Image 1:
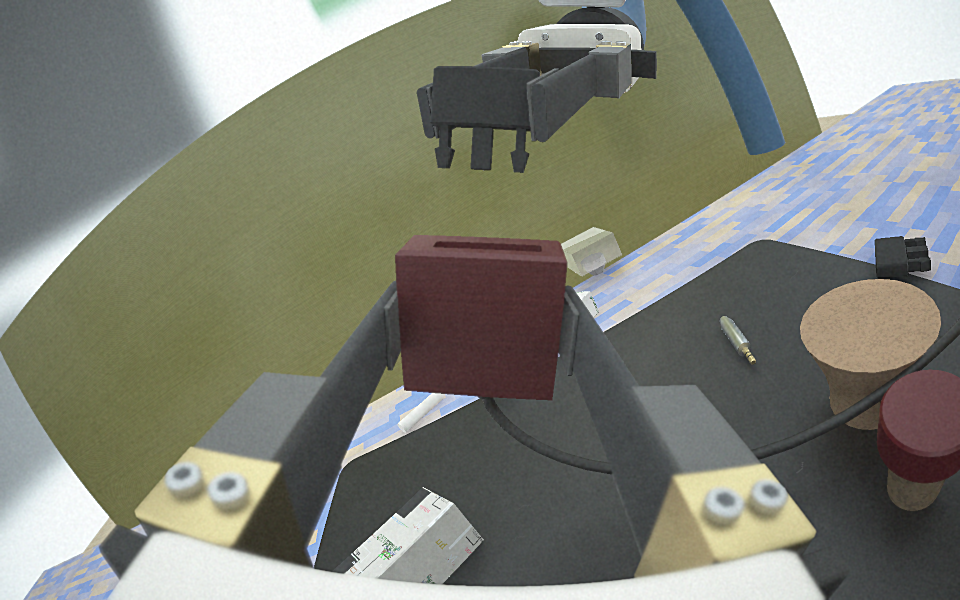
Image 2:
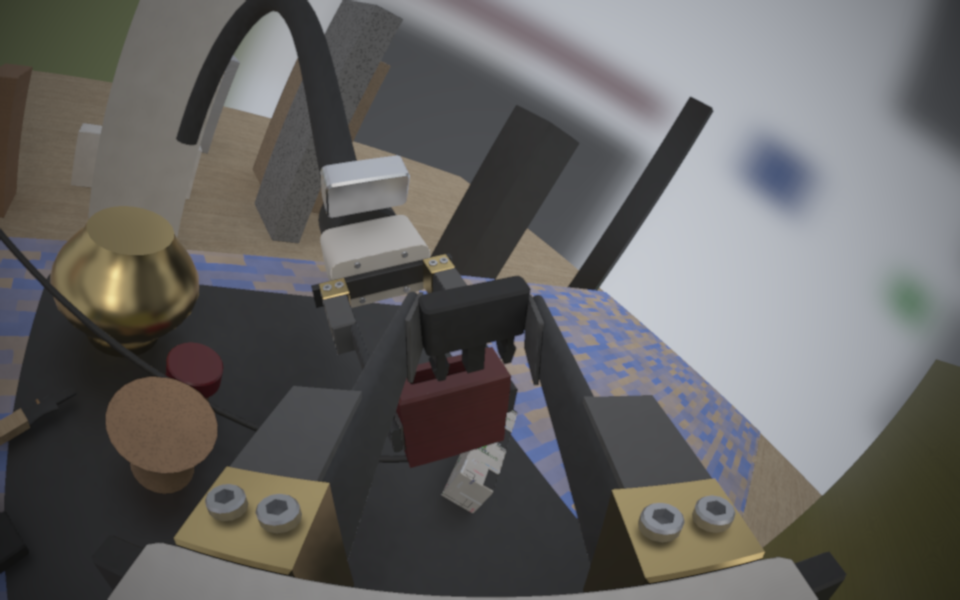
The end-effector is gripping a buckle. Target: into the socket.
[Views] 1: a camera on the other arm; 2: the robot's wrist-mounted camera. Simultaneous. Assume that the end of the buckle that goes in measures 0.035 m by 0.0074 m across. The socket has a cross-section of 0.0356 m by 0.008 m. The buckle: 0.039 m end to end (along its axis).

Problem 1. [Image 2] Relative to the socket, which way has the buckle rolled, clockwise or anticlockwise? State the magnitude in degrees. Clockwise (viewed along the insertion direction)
clockwise, 2°
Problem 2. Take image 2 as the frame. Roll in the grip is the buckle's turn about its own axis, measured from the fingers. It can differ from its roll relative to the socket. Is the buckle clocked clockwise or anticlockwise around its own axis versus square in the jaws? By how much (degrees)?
anticlockwise, 21°
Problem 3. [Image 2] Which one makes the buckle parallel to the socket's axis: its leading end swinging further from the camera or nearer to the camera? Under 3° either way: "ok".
nearer
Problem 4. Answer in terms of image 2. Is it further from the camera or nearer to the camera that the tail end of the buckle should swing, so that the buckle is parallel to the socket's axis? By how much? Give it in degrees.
further, 6°
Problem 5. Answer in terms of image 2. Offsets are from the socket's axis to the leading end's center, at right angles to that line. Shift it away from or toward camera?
Away
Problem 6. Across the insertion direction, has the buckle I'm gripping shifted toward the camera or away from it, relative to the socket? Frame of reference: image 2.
It has shifted toward the camera.
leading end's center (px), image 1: (481, 170)
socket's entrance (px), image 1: (487, 246)
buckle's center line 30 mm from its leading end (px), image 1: (485, 91)
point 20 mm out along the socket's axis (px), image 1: (489, 185)
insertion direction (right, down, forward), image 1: [-0.02, 0.92, 0.39]
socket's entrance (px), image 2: (444, 370)
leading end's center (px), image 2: (472, 365)
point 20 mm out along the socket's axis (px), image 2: (443, 338)
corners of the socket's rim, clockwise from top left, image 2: (406, 373), (476, 356), (482, 367), (410, 385)
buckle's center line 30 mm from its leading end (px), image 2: (474, 310)
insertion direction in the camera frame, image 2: [-0.03, 0.82, 0.57]
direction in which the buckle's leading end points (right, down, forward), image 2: [-0.04, 0.76, 0.65]
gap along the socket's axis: 22.9 mm
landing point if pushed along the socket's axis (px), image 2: (471, 403)
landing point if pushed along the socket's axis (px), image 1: (479, 229)
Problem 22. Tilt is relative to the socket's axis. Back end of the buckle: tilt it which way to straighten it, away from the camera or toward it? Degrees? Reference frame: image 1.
Toward the camera, 6°
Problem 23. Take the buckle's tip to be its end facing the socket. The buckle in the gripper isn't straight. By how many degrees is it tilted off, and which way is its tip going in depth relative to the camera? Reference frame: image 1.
6°, tip toward the camera
